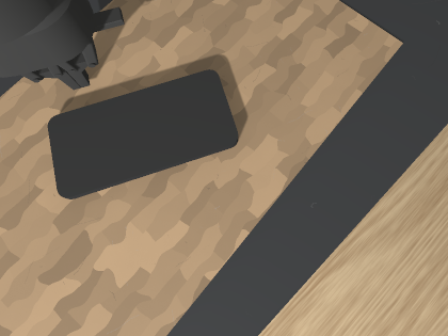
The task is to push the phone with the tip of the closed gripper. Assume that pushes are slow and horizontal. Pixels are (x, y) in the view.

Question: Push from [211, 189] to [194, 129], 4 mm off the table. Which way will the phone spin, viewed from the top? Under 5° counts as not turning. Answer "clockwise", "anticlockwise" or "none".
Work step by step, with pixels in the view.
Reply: In the view, it goes mostly up.
The center of mass is at [143, 131].
The push's line passes right of the center of mass.
Pushing up, right of the center of mass, turns it counterclockwise.
Answer: anticlockwise
